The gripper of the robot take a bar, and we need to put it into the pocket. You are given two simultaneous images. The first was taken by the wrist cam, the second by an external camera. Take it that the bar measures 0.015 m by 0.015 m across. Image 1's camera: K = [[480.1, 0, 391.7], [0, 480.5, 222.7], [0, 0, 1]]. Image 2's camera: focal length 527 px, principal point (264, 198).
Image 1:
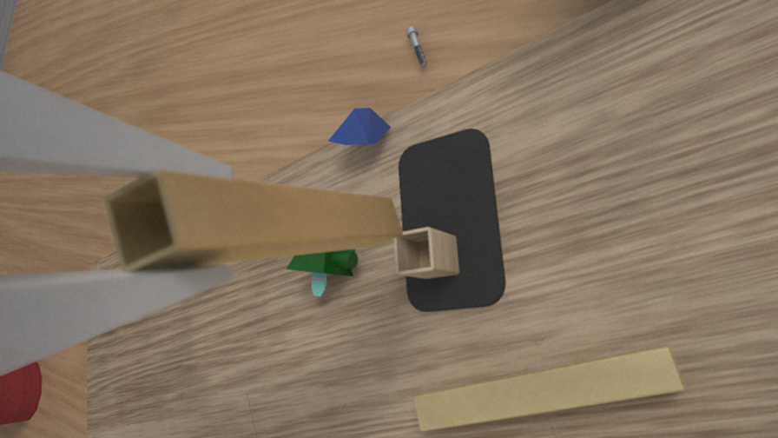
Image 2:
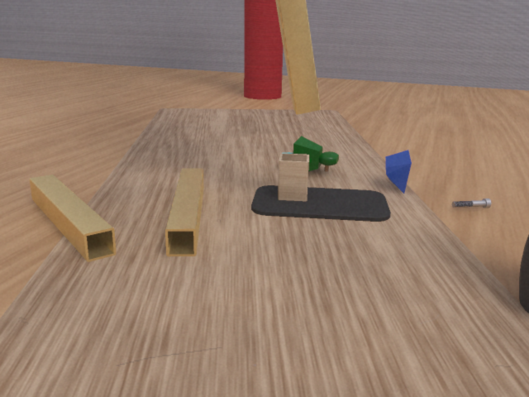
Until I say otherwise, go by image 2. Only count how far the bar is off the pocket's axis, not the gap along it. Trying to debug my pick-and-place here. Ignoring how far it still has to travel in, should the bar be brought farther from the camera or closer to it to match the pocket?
Farther

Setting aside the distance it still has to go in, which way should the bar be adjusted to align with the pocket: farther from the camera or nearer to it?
Farther

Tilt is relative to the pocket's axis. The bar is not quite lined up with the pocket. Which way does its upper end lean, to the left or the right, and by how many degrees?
To the left, 11°

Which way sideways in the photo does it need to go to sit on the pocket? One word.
left

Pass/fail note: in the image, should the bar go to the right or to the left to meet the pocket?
To the left

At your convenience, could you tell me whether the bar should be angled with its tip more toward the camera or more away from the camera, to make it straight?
Toward

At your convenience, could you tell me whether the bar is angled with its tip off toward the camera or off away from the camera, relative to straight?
Away

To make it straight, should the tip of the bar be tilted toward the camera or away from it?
The tip should be tilted 8° toward the camera.
